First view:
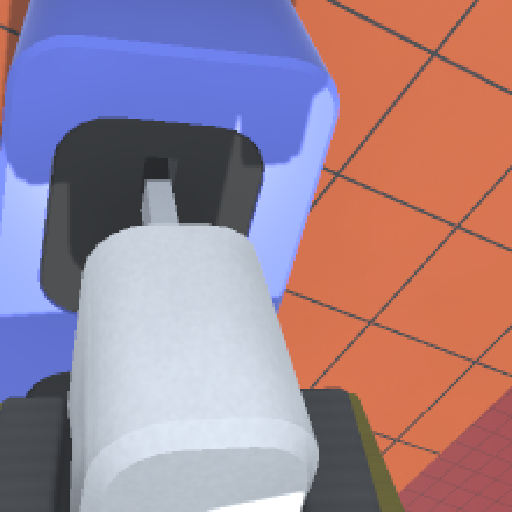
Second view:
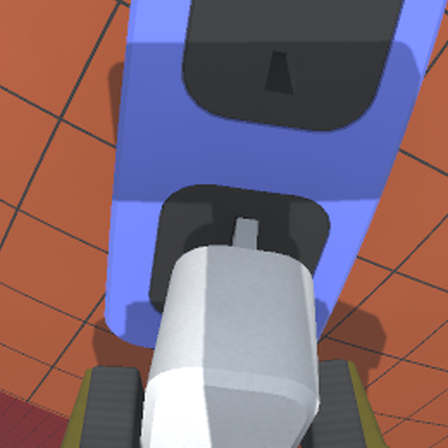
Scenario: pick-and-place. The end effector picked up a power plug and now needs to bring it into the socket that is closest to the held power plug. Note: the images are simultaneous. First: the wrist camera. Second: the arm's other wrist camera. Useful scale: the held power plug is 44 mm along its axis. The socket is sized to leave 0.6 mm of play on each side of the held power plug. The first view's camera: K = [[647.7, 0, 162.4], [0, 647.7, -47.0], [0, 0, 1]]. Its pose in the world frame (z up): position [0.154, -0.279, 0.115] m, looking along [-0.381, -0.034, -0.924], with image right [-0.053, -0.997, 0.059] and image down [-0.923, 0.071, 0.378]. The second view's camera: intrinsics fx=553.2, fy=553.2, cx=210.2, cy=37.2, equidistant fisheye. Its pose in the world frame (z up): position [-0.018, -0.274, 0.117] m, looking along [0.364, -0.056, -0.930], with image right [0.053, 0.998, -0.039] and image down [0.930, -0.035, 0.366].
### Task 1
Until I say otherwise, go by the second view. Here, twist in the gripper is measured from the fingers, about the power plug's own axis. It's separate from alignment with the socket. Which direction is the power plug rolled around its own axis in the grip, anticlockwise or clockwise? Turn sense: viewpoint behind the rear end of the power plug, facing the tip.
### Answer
Clockwise
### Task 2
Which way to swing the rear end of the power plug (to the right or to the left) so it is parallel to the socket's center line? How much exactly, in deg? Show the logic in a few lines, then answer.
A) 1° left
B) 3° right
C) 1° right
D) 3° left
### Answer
Tip at (236, 267)
30 mm back along its center line: (224, 384)
If it were straight, that would be at (235, 385)
The difference has a component of 10.8 px to the left
At about 5.9 px/mm, that's 10.8 / 5.9 = 1.8 mm
Its rear end leans asin(1.8 / 30) = 3° that way, so its tip points to the right
Answer: B
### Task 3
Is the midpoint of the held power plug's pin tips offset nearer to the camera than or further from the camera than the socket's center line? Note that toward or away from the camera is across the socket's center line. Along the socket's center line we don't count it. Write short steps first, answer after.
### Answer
The second view: tip at (236, 267), socket at (234, 268)
The first view: tip at (147, 244), socket at (148, 227)
Let g be the gap along the axis, d the offset away from the second view's camera, and s the offset to the right in the second view
s ≈ 0.4 mm
In the second view it looks -0.2 mm out along the axis: 0.71 g + 0.7 d = -0.2
In the first view it looks 2.6 mm out along the axis: 0.71 g - 0.7 d = 2.6
Solving: g = 1.7 mm, d = -2.0 mm
Answer: Nearer
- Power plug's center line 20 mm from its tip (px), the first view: (161, 357)
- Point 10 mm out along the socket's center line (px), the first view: (151, 277)
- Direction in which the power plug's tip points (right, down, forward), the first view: [-0.12, -0.38, 0.92]
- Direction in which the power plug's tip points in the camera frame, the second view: [0.10, -0.36, 0.93]
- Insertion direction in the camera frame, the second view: [0.04, -0.37, 0.93]
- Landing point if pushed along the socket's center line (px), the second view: (236, 261)
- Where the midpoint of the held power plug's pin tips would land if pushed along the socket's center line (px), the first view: (146, 236)
